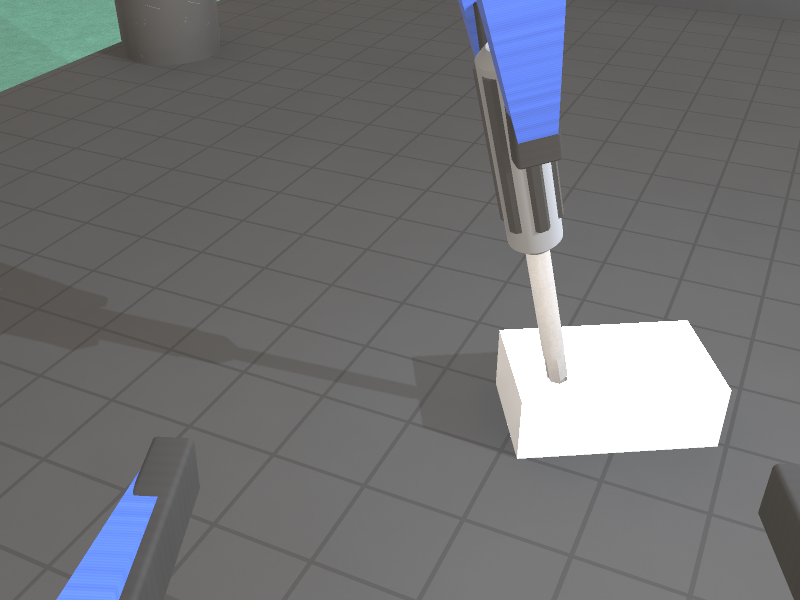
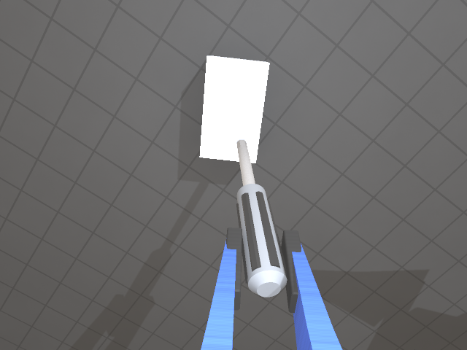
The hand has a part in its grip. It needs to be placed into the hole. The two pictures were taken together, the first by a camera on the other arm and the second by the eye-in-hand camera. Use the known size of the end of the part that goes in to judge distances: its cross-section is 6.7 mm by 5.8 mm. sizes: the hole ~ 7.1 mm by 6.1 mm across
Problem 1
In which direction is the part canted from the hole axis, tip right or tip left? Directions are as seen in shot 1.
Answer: Right

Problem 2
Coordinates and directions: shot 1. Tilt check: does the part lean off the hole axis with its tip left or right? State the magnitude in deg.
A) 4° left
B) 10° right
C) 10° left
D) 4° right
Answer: B

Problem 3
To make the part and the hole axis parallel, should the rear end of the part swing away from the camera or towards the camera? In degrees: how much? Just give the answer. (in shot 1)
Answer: 11° away

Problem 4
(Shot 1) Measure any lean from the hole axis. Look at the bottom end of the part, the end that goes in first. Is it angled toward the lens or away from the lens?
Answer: away
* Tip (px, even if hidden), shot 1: [557, 374]
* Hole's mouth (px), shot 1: [557, 377]
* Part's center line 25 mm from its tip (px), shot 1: [548, 317]
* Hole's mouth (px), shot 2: [241, 142]
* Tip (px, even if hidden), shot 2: [241, 143]
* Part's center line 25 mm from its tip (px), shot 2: [245, 163]
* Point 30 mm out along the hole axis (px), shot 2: [241, 156]
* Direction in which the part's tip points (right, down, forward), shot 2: [-0.07, -0.57, 0.82]
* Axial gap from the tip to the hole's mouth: 0.9 mm
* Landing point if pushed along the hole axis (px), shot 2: [241, 142]
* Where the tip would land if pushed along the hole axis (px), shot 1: [556, 377]

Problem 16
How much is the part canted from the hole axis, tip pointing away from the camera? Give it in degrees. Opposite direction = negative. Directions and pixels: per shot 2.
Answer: -14

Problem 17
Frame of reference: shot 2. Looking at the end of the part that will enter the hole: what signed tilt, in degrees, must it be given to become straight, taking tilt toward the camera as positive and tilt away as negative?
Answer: -14°
